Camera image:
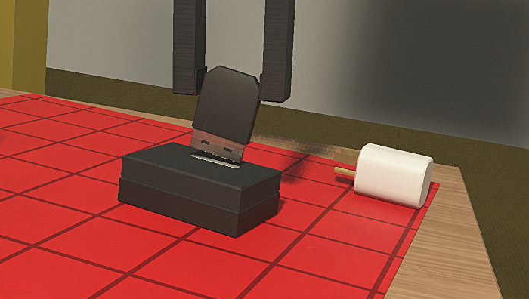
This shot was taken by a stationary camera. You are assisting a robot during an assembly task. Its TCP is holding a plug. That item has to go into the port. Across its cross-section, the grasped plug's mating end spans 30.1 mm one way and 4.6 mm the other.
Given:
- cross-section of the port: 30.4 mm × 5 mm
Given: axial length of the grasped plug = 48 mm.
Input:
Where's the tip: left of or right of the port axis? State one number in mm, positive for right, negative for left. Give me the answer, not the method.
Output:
0.0
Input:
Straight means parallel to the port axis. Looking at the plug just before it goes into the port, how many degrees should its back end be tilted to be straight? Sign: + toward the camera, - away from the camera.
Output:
-2°
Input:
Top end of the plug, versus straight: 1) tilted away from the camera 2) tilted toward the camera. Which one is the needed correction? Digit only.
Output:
1
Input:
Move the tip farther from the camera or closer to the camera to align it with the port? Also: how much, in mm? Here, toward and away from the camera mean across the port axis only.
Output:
0.0 mm
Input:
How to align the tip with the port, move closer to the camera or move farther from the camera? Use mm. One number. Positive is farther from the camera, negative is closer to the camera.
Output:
0.0
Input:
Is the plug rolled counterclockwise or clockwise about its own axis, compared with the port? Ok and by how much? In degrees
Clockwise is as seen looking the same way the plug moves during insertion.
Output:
14 deg counterclockwise
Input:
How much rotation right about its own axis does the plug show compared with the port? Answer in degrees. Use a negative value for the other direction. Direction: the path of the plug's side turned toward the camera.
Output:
+14
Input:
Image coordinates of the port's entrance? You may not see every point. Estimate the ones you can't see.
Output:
(214, 161)
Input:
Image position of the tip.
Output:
(215, 153)
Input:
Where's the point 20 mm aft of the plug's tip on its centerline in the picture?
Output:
(224, 120)
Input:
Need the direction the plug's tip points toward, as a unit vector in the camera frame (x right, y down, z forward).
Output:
[-0.27, 0.92, 0.27]
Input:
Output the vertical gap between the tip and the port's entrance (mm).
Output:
4.2
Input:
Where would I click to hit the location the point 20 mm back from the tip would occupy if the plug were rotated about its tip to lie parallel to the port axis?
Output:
(219, 118)
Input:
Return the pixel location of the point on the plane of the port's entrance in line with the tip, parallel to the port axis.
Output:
(214, 161)
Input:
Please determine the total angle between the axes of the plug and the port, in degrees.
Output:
8
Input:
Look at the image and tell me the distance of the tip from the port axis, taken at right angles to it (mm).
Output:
0.0
